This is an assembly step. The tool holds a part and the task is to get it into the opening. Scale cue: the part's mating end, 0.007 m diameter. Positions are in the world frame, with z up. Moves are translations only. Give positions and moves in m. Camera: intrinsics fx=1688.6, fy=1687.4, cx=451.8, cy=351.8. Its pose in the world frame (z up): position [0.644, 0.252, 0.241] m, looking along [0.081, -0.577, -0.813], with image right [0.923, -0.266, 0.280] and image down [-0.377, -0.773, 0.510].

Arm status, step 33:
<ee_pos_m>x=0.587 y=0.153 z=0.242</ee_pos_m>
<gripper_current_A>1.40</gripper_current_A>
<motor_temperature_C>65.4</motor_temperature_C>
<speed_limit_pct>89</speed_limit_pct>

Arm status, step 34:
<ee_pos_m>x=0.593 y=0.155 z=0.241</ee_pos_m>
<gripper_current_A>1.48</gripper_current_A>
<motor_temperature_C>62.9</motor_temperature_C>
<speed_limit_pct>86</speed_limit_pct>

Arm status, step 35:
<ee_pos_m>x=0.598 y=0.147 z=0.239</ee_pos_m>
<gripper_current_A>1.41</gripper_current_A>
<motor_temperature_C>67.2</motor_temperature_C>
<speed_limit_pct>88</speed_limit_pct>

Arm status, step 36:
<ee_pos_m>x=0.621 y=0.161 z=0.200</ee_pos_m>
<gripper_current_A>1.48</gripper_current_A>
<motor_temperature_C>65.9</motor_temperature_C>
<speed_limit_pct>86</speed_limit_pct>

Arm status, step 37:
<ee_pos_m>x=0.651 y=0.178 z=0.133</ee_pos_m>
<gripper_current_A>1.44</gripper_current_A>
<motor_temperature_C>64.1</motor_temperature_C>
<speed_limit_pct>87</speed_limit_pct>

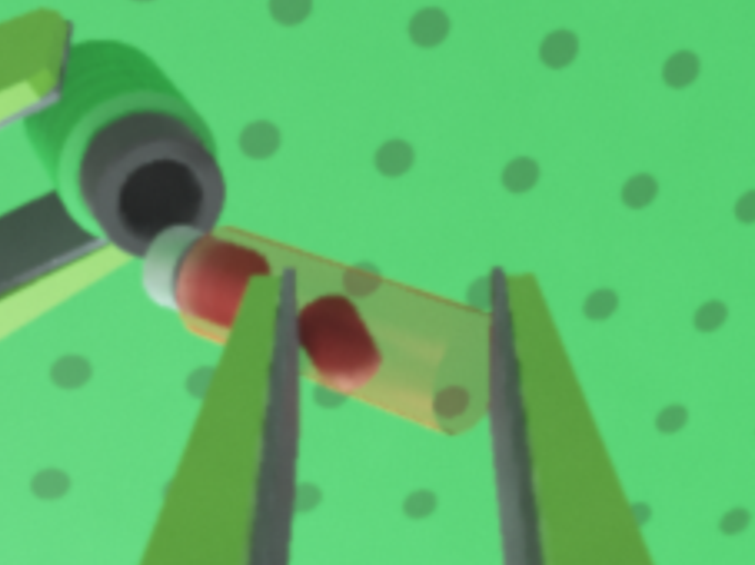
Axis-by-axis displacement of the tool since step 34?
x=0.058 y=0.023 z=-0.108
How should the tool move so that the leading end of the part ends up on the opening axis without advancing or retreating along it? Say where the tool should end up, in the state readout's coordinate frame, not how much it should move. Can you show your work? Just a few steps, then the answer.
Now at x=0.651 y=0.178 z=0.133
Move by x=0.002 y=0.002 z=0.000
x: 0.651 + 0.002 = 0.653
y: 0.178 + 0.002 = 0.180
z: 0.133 + 0.000 = 0.133
=> x=0.653 y=0.180 z=0.133
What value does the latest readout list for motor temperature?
64.1 C
